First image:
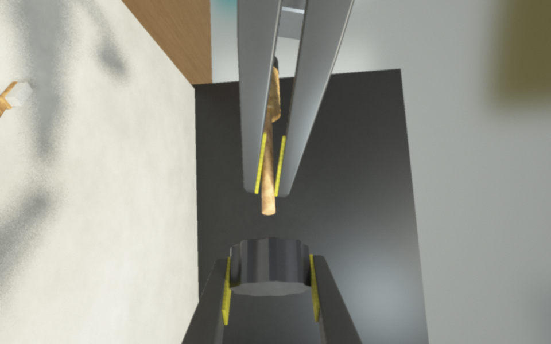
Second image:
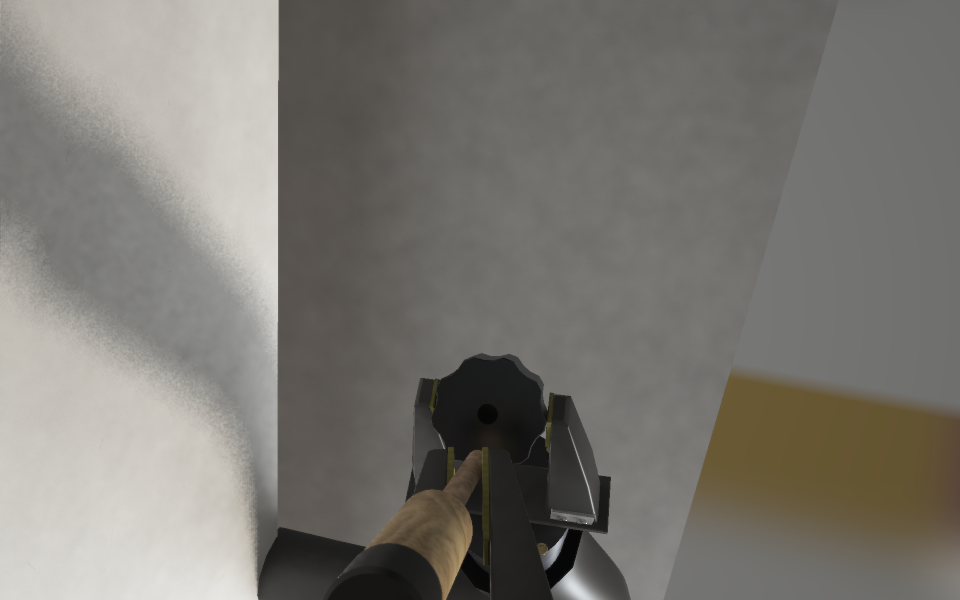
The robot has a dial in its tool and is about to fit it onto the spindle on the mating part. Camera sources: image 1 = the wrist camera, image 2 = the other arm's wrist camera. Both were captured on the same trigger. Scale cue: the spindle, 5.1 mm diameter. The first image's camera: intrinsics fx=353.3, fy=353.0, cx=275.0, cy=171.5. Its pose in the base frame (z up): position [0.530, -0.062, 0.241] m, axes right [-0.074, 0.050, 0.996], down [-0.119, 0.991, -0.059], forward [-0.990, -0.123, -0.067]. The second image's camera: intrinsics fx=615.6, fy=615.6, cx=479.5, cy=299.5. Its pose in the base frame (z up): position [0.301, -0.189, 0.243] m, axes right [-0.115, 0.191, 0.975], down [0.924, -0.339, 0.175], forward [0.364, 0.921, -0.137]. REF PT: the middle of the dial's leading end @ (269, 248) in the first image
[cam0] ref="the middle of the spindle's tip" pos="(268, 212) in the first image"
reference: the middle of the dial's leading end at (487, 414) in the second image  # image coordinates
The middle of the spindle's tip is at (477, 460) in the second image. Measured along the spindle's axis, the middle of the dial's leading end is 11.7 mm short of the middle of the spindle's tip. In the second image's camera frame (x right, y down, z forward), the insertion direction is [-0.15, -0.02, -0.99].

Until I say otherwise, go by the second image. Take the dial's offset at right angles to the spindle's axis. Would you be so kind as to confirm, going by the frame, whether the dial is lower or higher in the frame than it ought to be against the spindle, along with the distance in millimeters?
Higher, 9.4 mm

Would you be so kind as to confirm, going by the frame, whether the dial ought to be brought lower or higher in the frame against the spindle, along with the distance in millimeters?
Lower, 9.4 mm

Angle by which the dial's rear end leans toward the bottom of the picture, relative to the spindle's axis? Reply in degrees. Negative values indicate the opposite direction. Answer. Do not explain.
0.2
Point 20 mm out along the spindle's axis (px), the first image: (270, 263)
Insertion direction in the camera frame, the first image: [-0.03, -0.88, 0.47]
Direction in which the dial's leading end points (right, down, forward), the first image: [-0.03, -0.88, 0.47]
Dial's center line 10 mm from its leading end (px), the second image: (492, 408)
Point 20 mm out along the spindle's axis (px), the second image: (488, 443)
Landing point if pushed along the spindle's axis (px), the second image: (481, 422)
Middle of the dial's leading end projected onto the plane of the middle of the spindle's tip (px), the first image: (268, 220)

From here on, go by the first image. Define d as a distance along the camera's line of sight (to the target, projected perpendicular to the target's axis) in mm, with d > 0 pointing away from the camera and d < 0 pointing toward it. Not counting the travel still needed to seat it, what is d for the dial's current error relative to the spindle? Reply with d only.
9.5

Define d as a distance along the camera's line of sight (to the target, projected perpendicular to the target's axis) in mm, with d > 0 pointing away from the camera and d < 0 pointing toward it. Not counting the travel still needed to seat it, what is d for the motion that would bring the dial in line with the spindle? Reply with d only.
-9.5
